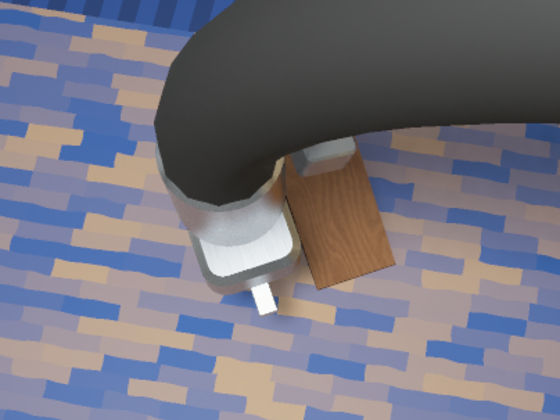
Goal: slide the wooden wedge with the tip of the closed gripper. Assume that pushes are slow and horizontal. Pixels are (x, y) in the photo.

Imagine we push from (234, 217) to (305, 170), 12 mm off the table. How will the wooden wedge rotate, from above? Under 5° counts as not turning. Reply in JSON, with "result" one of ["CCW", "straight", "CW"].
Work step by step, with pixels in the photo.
In the photo, it goes mostly right.
The center of mass is at (329, 197).
The push's line passes above the center of mass.
Pushing right, above the center of mass, turns it clockwise.
Answer: {"result": "CW"}
